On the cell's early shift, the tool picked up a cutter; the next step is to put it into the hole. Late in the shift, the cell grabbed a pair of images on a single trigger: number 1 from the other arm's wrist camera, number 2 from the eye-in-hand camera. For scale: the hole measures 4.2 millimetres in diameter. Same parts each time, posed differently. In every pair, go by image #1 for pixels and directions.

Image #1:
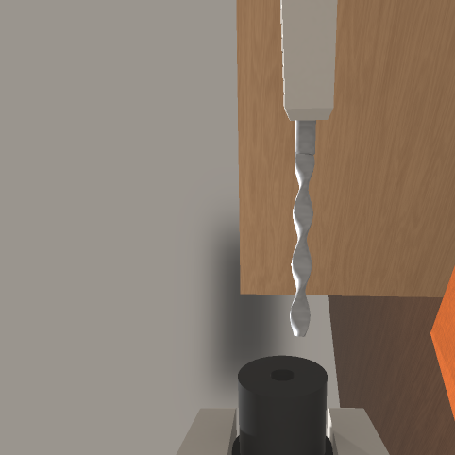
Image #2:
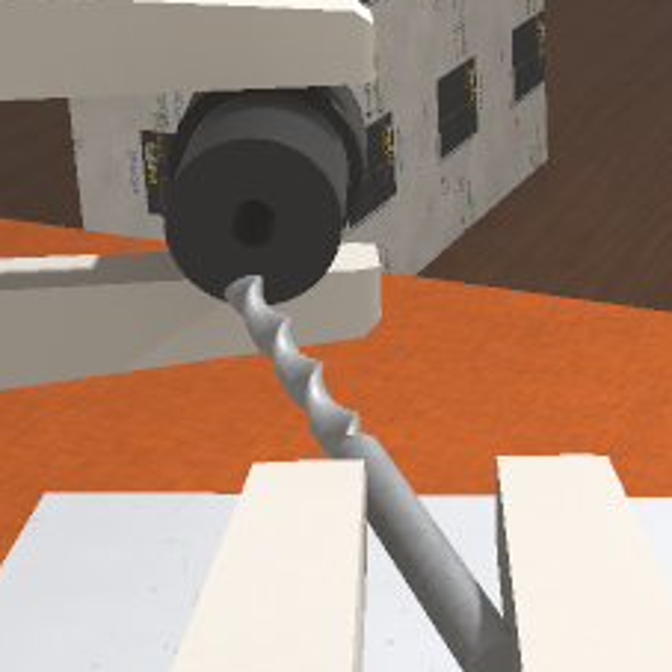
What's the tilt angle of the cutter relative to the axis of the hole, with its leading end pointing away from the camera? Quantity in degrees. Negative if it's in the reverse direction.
-19
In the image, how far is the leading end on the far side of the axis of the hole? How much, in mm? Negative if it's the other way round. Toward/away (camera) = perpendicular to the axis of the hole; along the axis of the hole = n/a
-0.2
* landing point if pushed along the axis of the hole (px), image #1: (298, 375)
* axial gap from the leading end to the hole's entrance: 7.2 mm

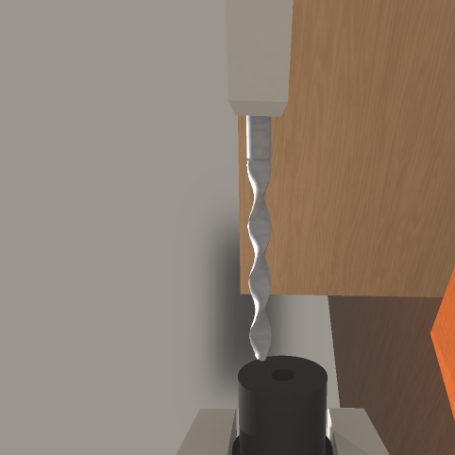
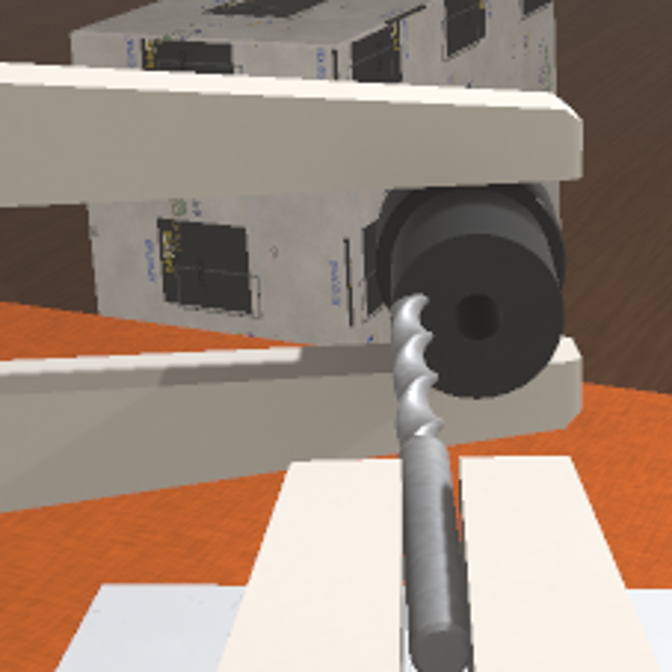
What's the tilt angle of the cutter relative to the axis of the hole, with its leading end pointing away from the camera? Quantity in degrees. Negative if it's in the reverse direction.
-2
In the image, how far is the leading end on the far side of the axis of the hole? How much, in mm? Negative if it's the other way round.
-5.8
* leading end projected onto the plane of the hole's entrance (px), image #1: (261, 392)
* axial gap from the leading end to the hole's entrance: 6.2 mm

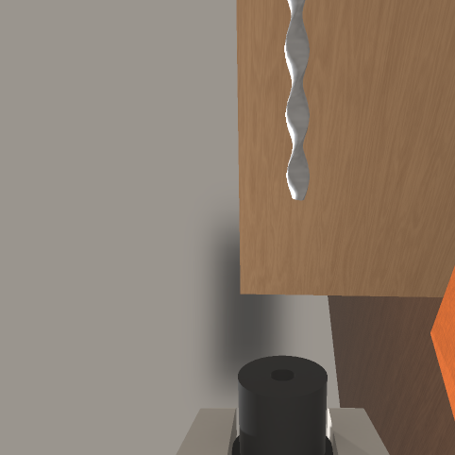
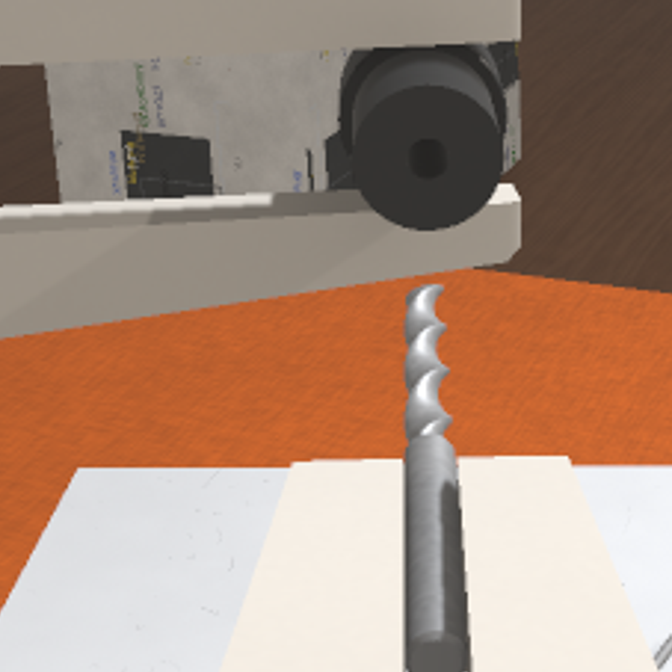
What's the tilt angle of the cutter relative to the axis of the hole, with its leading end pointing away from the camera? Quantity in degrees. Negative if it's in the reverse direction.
1
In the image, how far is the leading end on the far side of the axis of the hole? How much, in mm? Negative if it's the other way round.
-1.4
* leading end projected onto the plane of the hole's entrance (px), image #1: (296, 379)
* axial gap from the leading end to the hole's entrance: 29.5 mm

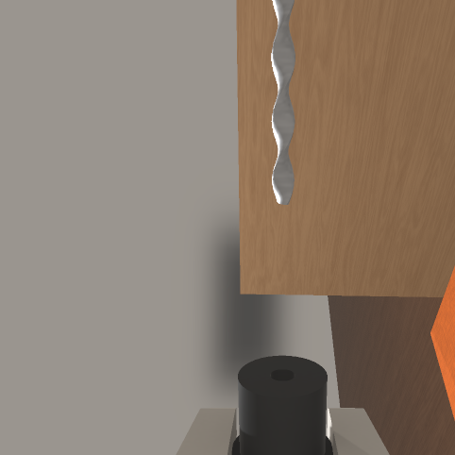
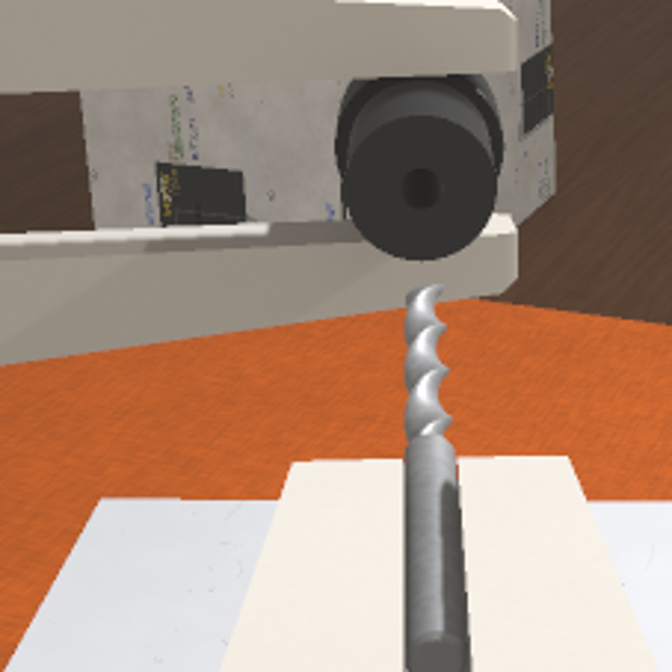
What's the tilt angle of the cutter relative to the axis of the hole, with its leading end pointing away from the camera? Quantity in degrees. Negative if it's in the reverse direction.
0
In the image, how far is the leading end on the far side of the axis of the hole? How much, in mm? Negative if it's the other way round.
0.0
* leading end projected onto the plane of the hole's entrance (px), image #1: (282, 375)
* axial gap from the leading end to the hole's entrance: 28.6 mm
